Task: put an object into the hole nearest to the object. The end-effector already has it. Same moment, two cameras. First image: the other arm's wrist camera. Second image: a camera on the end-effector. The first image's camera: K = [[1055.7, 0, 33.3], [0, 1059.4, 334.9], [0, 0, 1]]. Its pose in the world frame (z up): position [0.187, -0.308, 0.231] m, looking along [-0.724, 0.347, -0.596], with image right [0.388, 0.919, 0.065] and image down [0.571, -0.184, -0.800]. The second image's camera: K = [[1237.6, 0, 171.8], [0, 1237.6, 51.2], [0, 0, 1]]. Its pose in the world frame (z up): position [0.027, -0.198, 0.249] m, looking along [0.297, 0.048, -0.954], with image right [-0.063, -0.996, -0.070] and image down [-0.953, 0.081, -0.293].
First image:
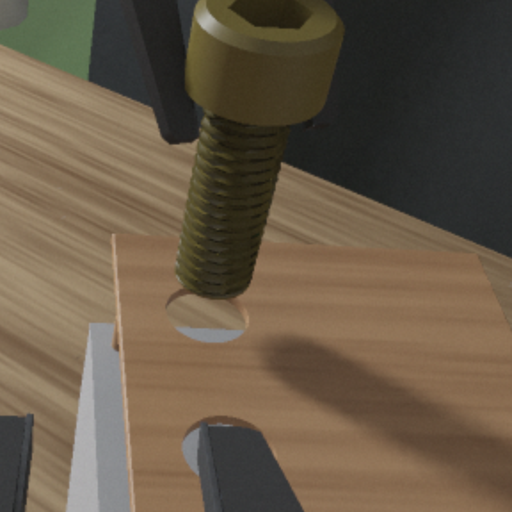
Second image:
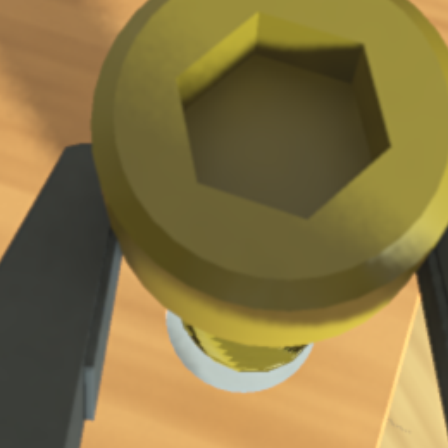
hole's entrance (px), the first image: [207, 313]
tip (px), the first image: [212, 276]
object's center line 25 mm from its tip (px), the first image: [235, 172]
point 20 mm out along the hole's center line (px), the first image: [225, 238]
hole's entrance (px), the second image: [241, 314]
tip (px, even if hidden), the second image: [250, 298]
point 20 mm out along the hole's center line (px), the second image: [247, 270]
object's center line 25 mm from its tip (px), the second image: [260, 238]
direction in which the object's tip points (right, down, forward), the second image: [0.02, 0.39, 0.92]
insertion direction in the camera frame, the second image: [0.03, 0.41, 0.91]
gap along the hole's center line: 10.0 mm
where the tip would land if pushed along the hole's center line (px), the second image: [247, 318]
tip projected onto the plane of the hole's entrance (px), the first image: [203, 312]

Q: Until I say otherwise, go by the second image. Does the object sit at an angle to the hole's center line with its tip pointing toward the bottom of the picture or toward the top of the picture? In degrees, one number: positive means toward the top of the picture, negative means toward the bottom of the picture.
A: +1

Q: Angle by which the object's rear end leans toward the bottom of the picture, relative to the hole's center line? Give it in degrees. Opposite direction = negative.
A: +1

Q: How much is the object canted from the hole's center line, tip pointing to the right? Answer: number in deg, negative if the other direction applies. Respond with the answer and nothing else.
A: 0

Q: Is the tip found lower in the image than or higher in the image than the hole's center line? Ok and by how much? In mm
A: 0.5 mm lower

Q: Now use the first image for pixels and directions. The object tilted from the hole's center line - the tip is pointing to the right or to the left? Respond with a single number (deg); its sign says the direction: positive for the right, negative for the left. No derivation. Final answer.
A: +1

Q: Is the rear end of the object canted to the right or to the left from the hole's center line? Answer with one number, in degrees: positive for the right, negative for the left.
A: -1
